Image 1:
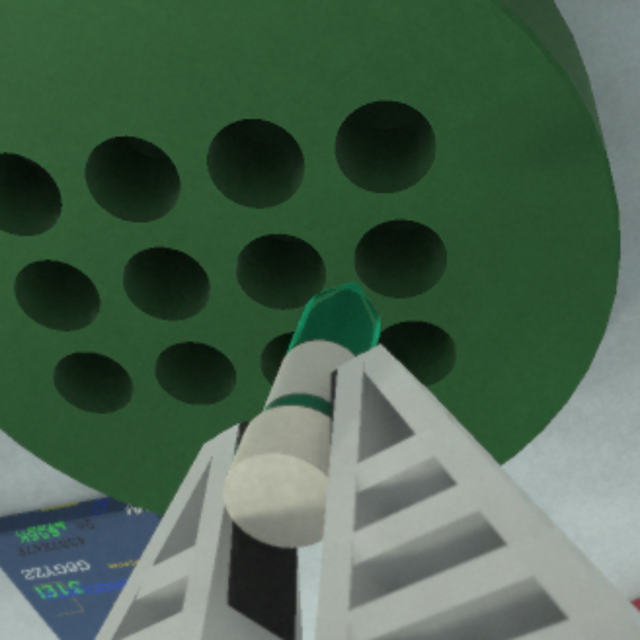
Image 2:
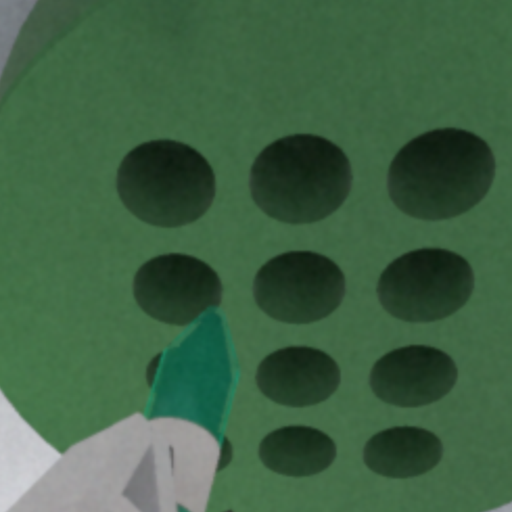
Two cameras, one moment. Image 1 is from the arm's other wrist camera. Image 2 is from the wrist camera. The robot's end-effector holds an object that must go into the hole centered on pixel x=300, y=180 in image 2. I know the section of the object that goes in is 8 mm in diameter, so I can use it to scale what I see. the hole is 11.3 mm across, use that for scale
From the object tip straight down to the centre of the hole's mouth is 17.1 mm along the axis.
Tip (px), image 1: (352, 290)
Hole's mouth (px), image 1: (400, 260)
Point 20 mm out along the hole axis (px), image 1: (396, 365)
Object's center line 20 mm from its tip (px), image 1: (317, 394)
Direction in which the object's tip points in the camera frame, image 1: [0.21, -0.60, 0.77]
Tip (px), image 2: (215, 313)
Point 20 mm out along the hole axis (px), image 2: (295, 301)
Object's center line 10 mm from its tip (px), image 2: (194, 386)
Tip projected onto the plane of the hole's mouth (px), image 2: (226, 212)
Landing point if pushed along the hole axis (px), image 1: (359, 204)

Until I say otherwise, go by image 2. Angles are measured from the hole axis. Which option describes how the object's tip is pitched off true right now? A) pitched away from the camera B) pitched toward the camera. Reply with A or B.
B

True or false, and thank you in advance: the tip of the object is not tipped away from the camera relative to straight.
True

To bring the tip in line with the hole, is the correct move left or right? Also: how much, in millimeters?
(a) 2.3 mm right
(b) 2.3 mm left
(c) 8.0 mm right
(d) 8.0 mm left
c

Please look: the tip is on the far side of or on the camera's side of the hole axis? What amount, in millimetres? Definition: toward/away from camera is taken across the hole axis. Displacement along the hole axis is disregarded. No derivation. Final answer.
4.5 mm to the far side

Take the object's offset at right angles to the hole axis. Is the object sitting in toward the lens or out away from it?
out

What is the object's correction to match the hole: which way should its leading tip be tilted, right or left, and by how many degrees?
Left, 7.8 degrees

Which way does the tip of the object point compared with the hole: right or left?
Right

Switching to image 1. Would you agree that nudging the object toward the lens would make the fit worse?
Yes

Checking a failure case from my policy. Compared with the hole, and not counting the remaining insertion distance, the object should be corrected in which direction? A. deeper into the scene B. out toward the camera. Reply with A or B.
A
